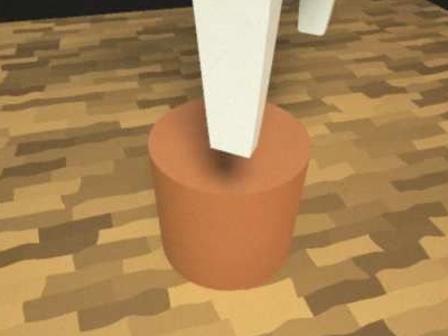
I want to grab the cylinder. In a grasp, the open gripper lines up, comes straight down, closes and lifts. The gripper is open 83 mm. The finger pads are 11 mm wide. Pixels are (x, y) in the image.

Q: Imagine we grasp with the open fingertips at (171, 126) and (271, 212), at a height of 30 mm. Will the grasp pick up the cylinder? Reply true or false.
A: false
